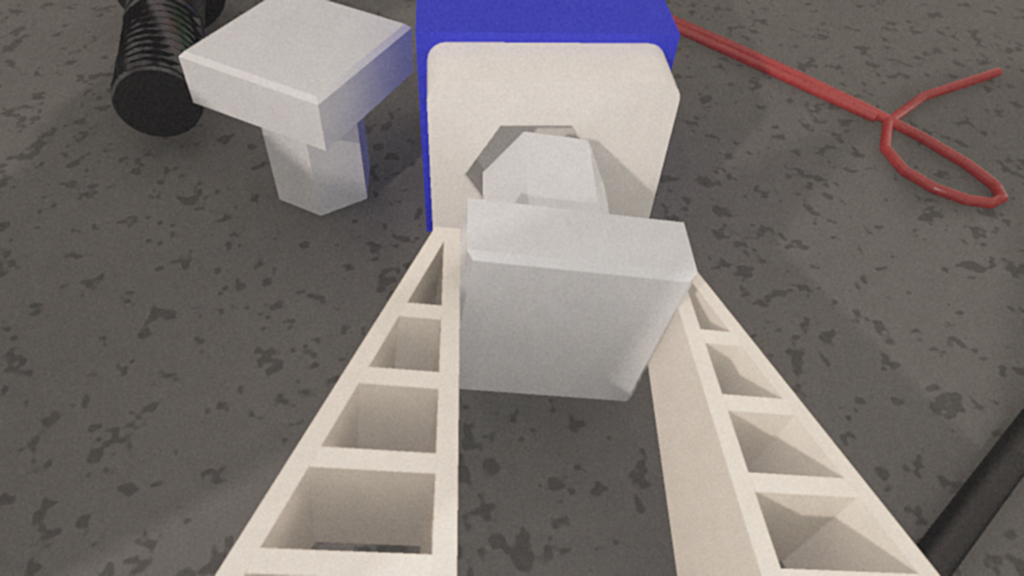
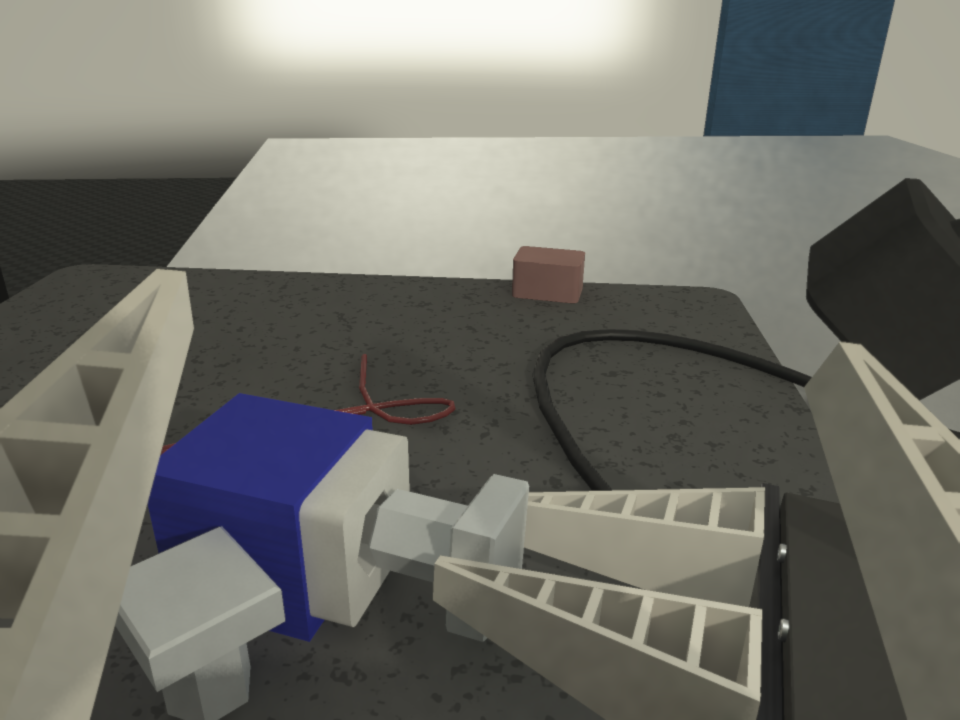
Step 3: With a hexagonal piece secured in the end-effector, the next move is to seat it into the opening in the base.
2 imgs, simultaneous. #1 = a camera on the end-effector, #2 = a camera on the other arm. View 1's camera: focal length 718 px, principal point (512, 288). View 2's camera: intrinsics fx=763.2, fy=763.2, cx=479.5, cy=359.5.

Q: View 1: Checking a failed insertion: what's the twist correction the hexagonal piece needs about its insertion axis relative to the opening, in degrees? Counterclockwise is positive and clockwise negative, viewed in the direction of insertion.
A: 7°
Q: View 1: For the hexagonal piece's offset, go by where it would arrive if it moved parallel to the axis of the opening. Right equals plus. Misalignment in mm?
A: 2.2 mm
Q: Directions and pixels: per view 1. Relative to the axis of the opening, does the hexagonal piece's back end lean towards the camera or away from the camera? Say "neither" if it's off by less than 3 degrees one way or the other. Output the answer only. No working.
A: neither
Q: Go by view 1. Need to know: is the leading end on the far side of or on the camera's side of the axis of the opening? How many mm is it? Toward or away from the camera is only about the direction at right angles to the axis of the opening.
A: 0.8 mm to the camera's side
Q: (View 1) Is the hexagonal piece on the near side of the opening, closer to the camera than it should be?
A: Yes
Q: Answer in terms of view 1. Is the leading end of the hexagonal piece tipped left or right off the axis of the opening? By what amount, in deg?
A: 3 degrees right
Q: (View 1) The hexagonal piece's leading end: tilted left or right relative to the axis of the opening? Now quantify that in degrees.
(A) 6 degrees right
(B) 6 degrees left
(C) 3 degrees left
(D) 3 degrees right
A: D
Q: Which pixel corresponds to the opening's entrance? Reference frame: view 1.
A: (532, 175)
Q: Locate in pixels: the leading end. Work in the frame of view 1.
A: (544, 176)
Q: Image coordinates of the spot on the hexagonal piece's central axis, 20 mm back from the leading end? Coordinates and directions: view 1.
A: (551, 251)
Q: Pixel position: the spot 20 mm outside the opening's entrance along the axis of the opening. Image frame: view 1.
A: (542, 248)
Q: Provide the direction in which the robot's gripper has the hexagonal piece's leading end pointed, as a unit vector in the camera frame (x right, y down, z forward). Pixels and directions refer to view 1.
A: [-0.03, -0.75, 0.67]
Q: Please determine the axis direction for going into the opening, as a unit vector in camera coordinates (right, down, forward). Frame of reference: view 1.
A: [-0.07, -0.75, 0.66]
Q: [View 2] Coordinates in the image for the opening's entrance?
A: (376, 533)
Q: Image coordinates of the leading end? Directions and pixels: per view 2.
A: (385, 527)
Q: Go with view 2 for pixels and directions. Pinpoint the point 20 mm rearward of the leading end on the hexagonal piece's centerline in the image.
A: (447, 543)
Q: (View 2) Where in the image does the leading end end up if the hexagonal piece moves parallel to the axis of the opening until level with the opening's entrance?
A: (379, 525)
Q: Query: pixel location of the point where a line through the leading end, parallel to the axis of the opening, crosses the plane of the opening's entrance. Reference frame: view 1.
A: (543, 169)
